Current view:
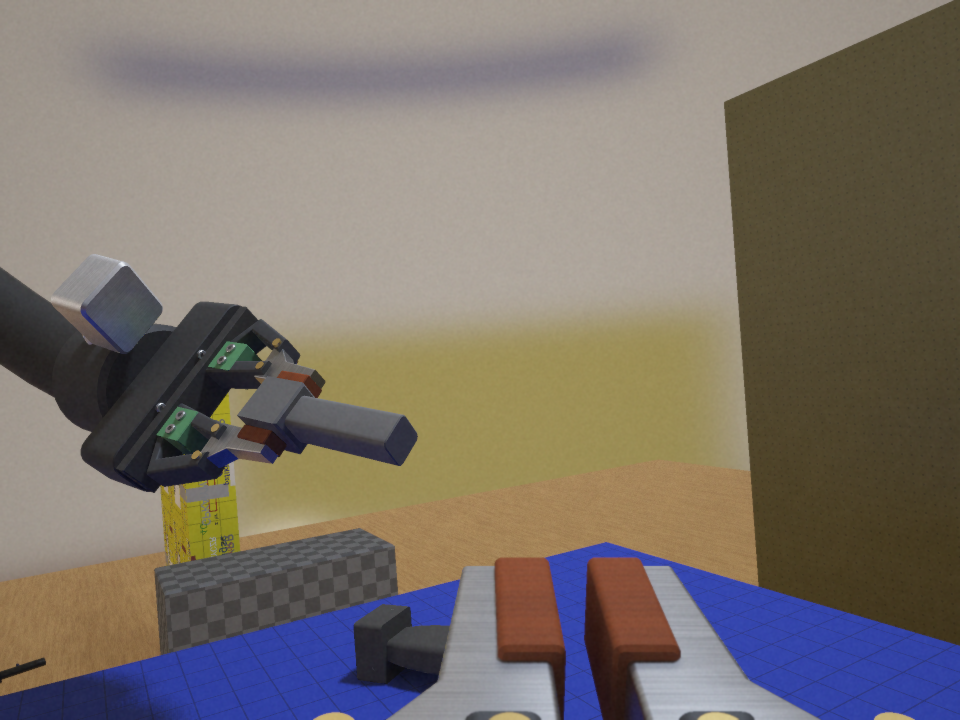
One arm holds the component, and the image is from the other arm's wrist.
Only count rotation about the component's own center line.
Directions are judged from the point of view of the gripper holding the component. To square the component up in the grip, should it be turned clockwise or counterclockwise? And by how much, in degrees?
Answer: 3° clockwise
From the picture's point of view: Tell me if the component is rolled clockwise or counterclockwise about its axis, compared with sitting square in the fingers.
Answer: Clockwise
